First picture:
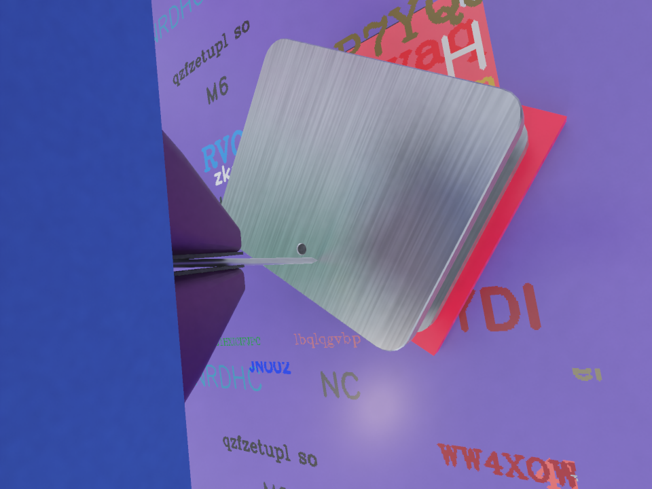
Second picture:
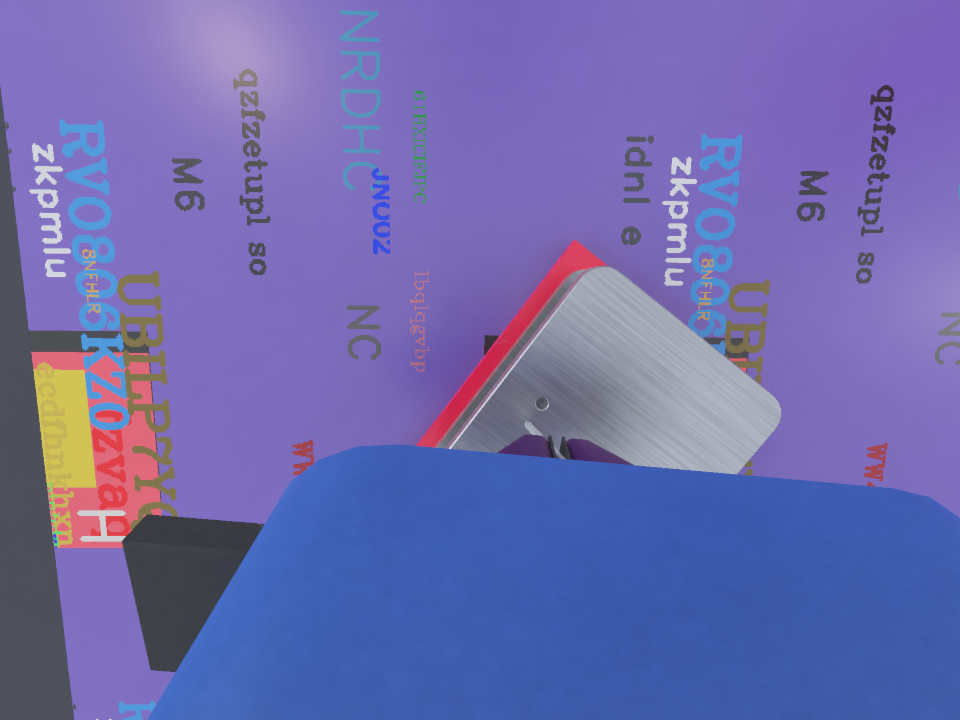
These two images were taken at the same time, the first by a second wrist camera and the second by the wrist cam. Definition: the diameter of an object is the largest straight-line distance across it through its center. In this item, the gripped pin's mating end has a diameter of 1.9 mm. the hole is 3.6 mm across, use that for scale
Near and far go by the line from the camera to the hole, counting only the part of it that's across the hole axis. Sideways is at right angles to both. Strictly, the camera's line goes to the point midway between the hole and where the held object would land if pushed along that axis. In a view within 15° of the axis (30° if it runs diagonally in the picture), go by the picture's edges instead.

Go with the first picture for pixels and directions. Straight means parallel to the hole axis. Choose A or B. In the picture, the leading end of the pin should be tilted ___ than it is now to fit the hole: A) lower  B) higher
B

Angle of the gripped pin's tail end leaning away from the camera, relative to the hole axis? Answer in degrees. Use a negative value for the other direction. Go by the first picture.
4

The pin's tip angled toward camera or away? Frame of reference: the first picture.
toward

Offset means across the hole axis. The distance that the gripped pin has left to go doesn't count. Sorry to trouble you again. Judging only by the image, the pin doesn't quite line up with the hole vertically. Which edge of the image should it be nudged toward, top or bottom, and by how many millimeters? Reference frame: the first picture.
Top, 4.1 mm

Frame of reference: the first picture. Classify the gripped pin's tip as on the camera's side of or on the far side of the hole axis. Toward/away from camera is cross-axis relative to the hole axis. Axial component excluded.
camera's side

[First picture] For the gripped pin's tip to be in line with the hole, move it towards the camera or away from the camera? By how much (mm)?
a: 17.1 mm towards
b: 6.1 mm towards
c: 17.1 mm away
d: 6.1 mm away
d
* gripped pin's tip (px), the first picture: (317, 260)
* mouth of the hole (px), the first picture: (301, 249)
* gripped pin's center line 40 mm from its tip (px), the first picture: (205, 262)
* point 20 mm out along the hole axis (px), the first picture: (258, 252)
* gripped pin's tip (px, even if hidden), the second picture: (526, 422)
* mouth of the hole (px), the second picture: (542, 403)
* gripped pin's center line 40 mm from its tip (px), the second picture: (558, 457)
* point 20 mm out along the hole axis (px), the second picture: (553, 421)
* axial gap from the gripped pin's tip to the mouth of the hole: 0.2 mm
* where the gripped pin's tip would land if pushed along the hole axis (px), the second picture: (525, 422)
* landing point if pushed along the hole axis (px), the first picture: (317, 260)

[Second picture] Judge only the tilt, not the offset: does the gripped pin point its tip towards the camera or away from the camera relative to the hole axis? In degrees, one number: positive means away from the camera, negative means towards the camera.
2
